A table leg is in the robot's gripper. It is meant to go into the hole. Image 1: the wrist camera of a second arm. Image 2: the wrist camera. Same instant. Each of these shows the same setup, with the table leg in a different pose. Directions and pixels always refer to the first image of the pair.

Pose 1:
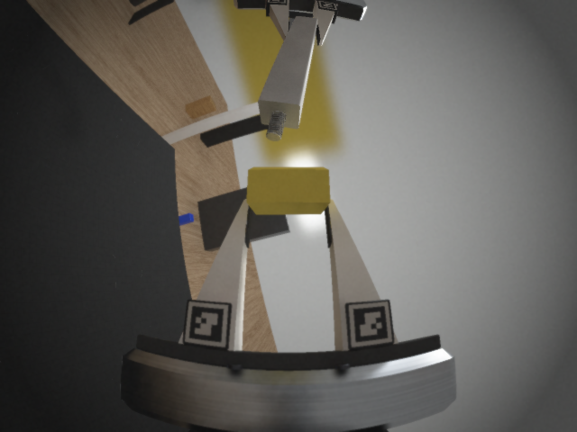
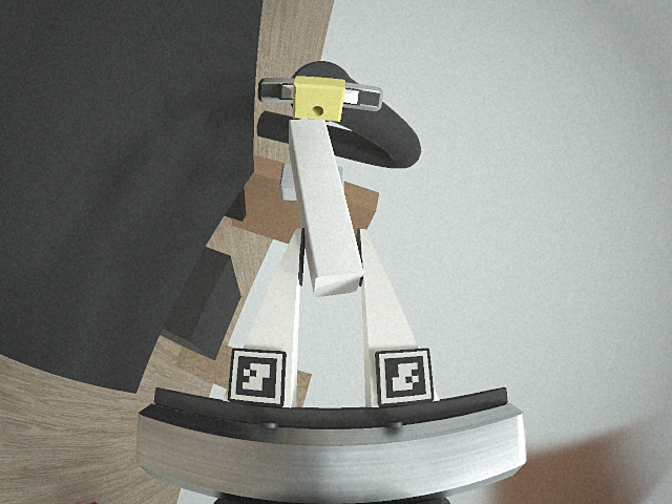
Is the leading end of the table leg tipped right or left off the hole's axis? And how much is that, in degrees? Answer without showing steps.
Left, 10.8°
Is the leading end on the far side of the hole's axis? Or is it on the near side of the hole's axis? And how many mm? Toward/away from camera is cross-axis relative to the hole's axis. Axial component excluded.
Far side, 1 mm
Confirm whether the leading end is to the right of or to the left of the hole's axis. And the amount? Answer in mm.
Left, 8 mm
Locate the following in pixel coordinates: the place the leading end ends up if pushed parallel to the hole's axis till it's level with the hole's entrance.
(272, 173)

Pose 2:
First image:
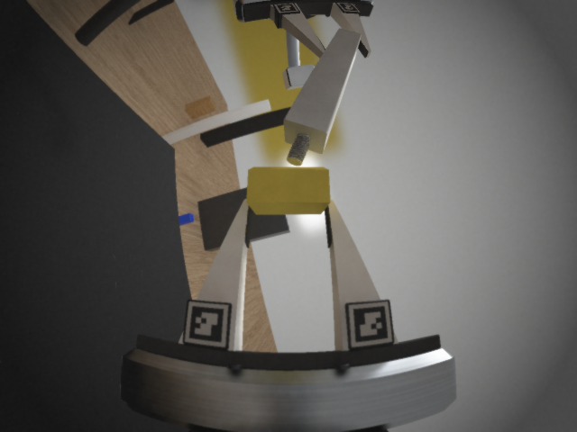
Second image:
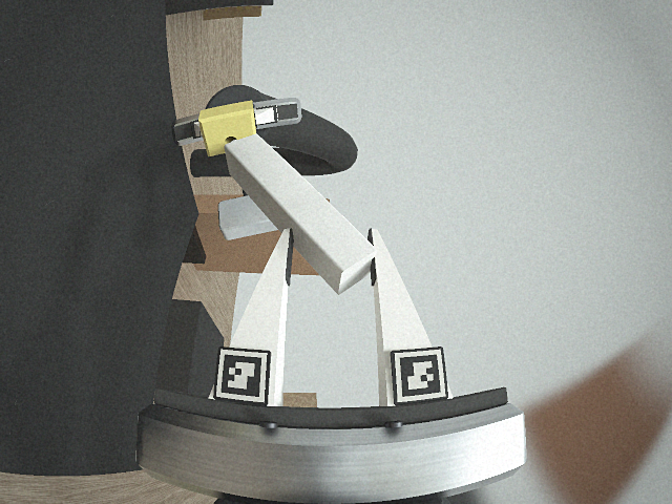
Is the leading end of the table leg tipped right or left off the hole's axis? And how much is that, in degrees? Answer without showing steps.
Left, 21.2°
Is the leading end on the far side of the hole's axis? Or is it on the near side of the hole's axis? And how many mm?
0 mm
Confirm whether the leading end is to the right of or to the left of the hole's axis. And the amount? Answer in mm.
Right, 2 mm
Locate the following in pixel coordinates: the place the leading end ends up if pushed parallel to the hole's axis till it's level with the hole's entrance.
(293, 172)

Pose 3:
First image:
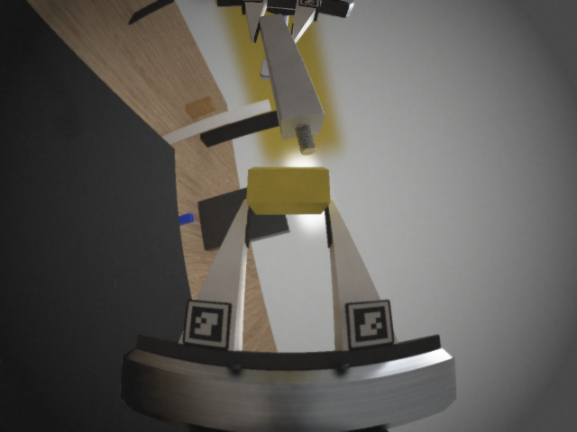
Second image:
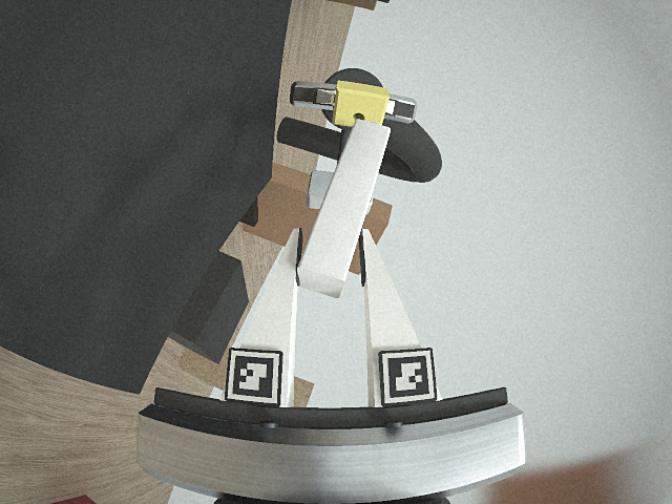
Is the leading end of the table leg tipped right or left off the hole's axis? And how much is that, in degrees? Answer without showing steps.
Right, 11.5°
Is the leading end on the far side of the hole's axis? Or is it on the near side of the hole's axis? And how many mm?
Far side, 2 mm
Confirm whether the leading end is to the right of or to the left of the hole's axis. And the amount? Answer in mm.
Right, 9 mm
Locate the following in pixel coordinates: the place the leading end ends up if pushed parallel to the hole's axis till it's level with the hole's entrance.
(309, 173)

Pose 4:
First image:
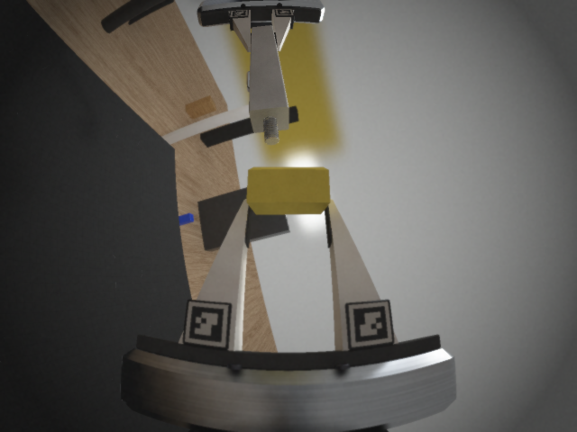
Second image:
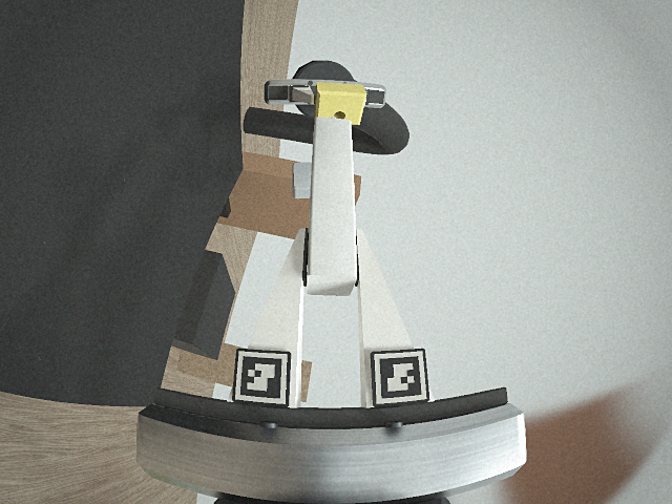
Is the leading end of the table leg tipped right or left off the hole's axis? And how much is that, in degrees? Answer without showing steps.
Right, 6.0°
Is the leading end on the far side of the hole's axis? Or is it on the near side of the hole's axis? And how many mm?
Far side, 9 mm
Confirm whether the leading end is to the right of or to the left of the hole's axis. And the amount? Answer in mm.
Left, 9 mm
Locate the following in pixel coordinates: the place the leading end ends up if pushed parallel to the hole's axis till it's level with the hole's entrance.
(271, 178)

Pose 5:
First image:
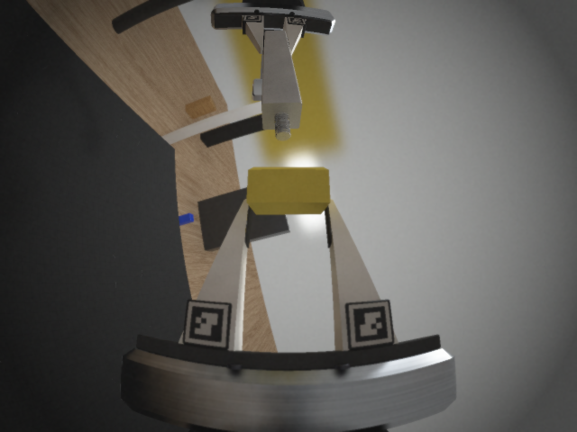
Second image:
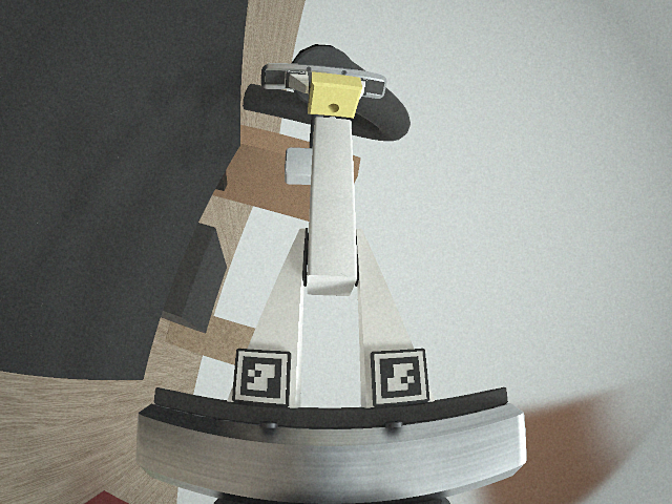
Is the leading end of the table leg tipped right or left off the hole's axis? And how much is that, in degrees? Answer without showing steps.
Right, 4.1°
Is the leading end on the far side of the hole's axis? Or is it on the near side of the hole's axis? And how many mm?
Far side, 5 mm
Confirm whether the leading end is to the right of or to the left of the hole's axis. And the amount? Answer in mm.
Left, 3 mm
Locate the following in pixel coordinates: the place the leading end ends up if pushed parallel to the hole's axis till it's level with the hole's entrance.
(282, 175)

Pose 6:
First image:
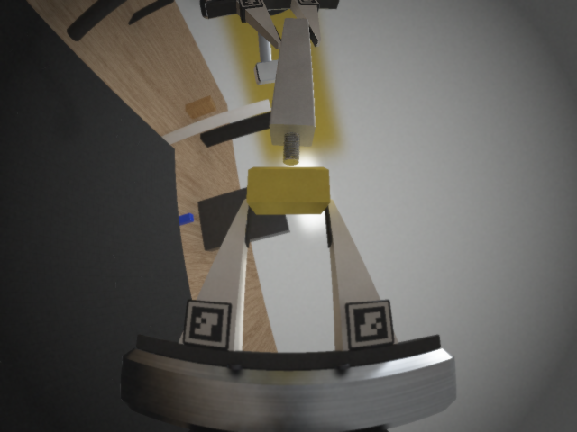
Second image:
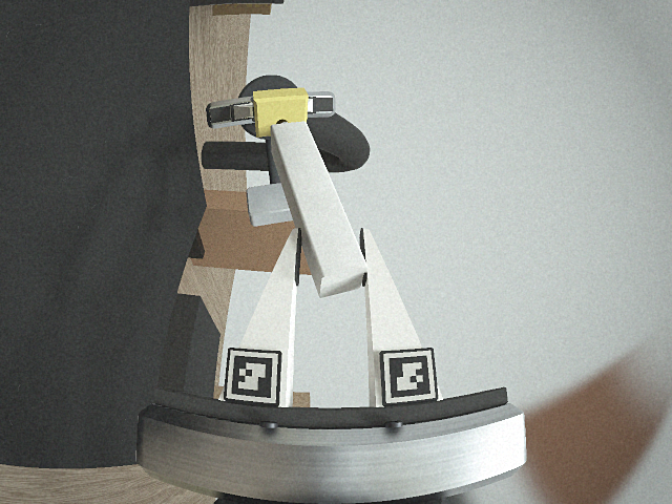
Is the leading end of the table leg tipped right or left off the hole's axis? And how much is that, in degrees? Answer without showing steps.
Left, 2.2°
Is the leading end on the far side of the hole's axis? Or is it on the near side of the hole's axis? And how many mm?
Far side, 1 mm
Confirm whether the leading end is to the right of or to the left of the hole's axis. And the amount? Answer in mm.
Right, 1 mm
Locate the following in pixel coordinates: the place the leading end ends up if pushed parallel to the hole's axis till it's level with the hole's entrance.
(291, 172)
